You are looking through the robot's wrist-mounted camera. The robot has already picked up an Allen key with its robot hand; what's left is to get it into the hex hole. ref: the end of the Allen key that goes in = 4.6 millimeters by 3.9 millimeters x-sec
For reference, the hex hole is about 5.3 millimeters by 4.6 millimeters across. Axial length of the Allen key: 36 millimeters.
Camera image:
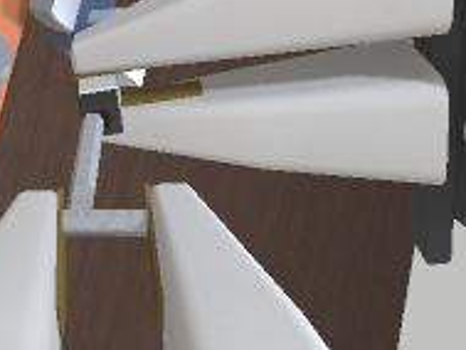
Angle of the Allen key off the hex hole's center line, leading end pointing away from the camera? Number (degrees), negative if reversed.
-6

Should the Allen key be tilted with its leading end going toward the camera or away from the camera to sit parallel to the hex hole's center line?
away

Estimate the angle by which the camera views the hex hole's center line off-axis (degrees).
24

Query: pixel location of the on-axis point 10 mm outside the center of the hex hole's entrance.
[100, 141]

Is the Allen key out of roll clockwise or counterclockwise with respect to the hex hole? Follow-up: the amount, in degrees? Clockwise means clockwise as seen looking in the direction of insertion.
Hard to tell from this view: probably between 25 degrees clockwise and 4 degrees counterclockwise. A closer look or another angle would help.

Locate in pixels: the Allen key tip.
[93, 121]

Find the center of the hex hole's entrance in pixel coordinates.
[100, 120]

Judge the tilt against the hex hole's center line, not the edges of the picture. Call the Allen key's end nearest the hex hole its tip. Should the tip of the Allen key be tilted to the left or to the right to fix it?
The tip should be tilted to the left.

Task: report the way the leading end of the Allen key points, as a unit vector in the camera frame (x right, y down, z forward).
[0.08, -0.57, 0.82]

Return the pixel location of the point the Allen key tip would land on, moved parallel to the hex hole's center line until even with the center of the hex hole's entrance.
[93, 119]

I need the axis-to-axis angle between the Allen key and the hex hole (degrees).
7
